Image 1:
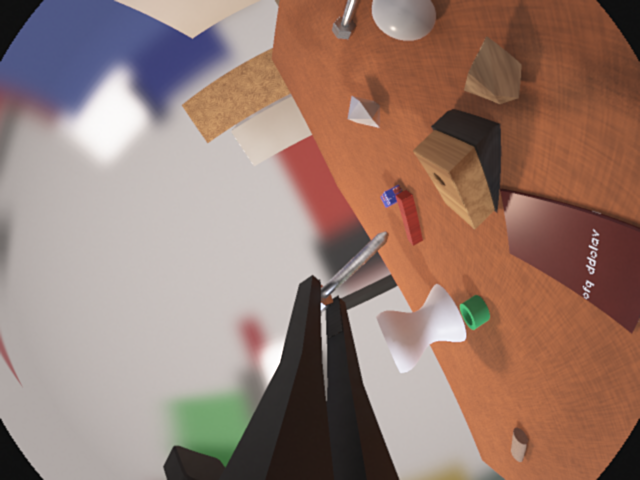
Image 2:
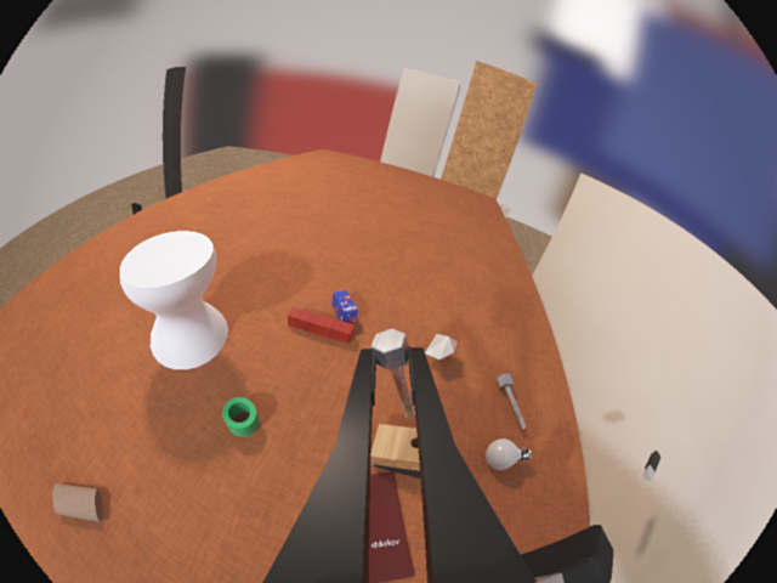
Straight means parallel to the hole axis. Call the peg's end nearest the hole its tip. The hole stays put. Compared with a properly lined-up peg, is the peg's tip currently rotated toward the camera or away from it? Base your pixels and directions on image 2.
The tip is rotated 3° toward the camera.
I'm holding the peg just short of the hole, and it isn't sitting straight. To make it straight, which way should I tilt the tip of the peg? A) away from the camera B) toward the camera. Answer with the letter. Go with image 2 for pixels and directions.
A
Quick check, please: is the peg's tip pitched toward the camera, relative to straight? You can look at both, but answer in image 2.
Yes
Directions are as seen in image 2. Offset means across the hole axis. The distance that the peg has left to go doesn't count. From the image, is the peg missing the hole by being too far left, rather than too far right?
Yes
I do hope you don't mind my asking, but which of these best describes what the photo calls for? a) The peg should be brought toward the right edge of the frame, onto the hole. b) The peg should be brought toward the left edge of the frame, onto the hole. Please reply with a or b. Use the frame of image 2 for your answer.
a
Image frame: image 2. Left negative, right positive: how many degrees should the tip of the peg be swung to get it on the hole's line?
-5°
